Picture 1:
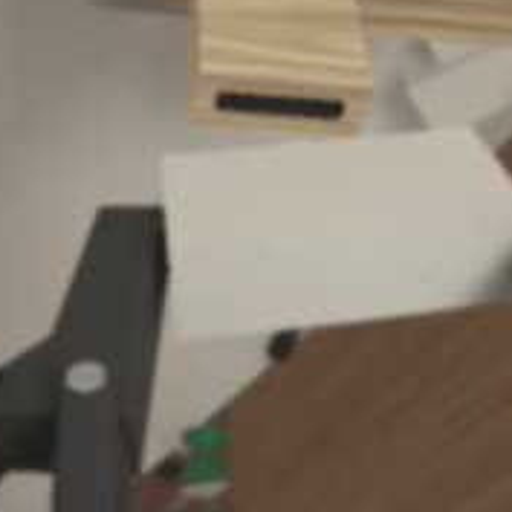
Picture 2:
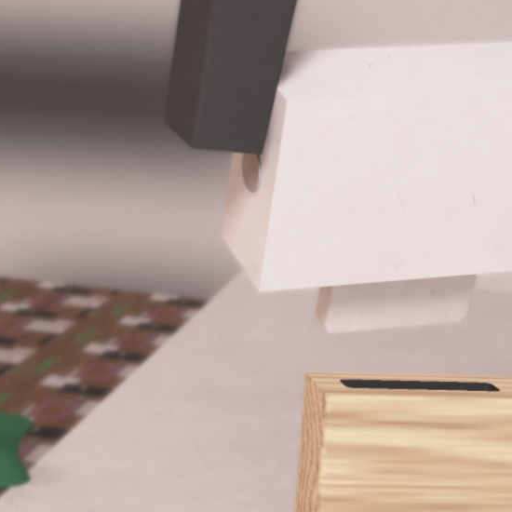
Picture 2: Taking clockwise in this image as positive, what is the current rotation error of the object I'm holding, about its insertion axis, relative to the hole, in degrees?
-10°
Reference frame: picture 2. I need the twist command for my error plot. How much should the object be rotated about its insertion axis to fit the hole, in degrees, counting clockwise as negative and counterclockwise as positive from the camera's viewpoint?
-10°
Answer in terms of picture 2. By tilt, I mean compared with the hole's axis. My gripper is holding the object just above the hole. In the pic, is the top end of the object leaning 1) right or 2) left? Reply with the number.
1
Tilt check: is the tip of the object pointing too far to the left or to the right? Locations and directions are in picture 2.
left
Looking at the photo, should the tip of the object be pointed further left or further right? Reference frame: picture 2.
It should be pointed further right.
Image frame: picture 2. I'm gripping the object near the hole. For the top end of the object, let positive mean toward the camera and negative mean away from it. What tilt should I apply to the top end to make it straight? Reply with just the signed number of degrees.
-19
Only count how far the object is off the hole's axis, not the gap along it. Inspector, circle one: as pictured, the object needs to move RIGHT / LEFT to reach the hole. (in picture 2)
Right
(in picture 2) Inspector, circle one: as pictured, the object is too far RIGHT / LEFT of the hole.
Left
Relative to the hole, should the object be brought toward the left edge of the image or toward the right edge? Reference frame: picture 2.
It should be brought toward the right edge.
